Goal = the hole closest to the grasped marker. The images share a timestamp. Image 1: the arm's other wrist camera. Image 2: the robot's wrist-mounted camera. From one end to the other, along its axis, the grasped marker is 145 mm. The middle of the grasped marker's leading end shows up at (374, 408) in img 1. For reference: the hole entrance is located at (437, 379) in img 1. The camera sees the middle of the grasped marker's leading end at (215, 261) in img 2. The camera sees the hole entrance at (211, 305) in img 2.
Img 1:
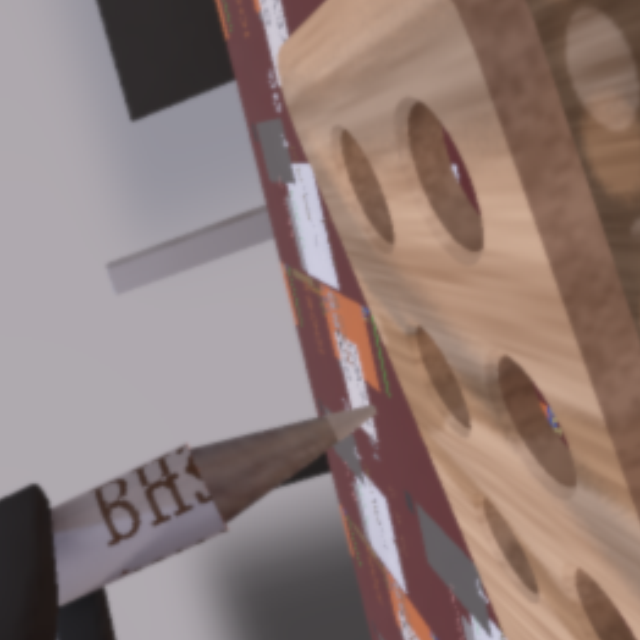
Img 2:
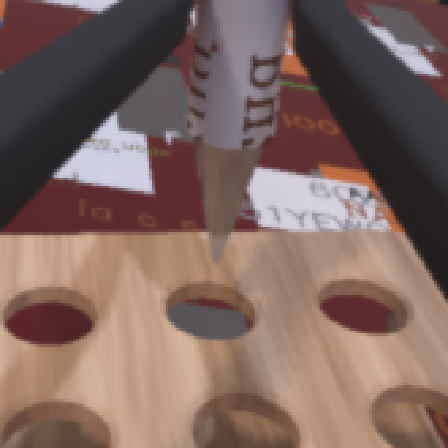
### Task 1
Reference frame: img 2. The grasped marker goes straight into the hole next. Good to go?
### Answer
Yes. It's lined up and straight, so push it straight in.
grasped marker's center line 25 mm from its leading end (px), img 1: (227, 477)
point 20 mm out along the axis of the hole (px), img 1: (313, 437)
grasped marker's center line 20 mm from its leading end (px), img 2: (225, 169)
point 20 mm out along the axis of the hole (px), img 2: (220, 216)
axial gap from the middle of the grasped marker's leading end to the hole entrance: 10 mm
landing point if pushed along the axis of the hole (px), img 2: (211, 305)
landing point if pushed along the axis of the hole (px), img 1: (437, 379)
